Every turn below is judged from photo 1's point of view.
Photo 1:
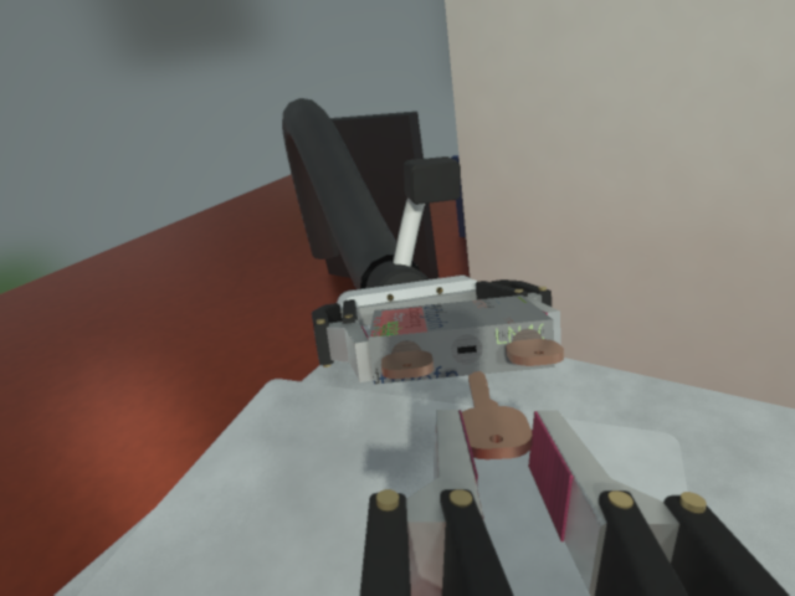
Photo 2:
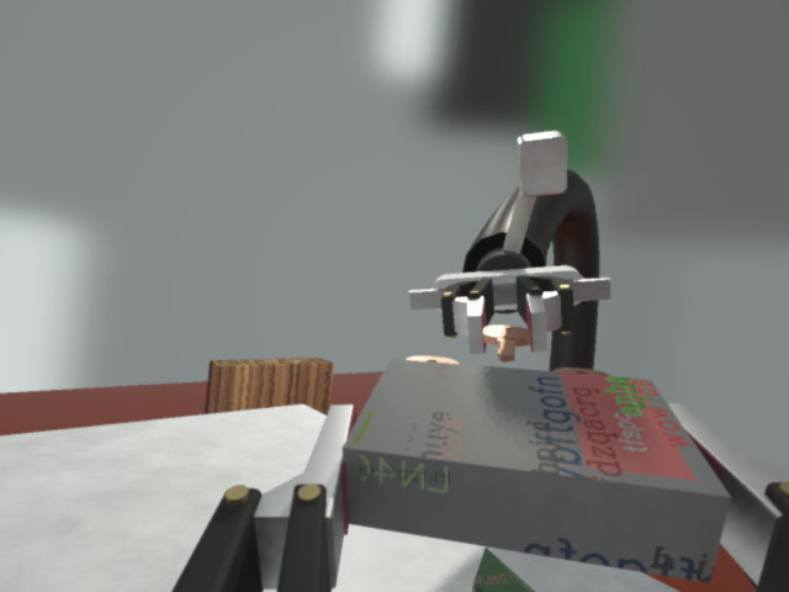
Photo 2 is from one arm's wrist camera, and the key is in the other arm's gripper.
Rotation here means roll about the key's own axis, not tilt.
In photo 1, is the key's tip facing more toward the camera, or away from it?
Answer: Away

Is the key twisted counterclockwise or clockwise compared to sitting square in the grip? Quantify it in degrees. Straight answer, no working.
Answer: 6° counterclockwise
